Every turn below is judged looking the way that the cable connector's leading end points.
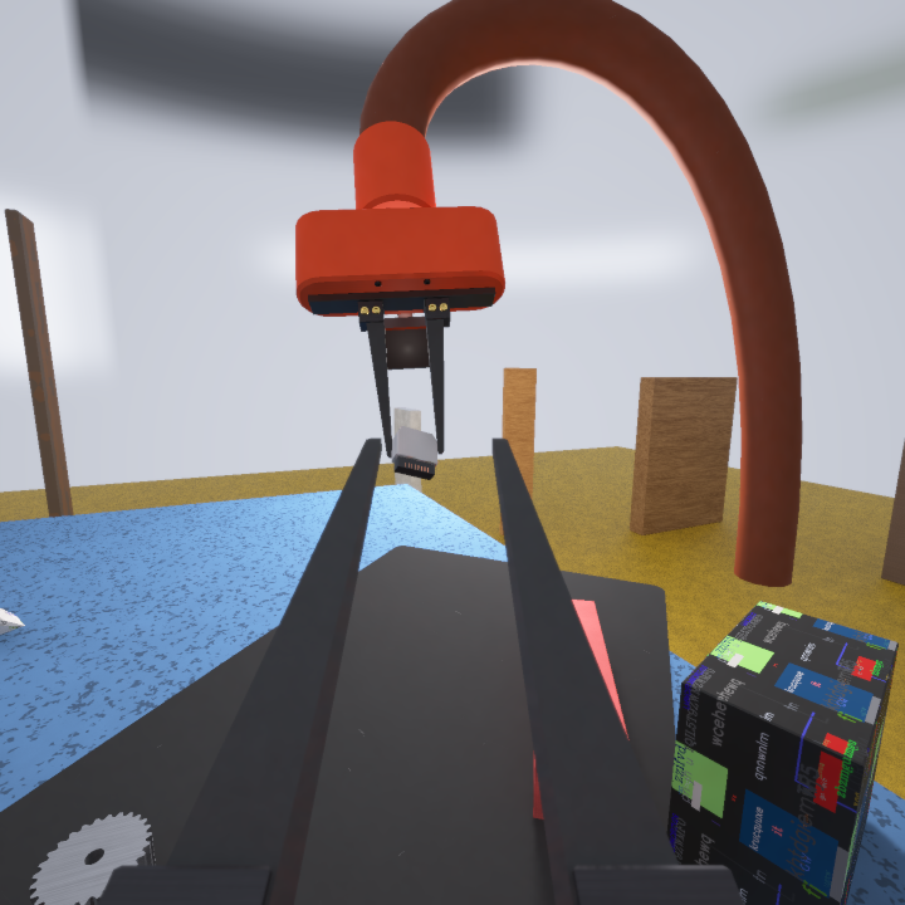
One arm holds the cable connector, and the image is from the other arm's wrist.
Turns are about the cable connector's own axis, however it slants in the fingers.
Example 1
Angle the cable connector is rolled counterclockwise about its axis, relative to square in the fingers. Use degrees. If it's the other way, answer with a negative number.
24

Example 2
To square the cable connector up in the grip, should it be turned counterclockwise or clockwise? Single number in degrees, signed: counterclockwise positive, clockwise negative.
-24
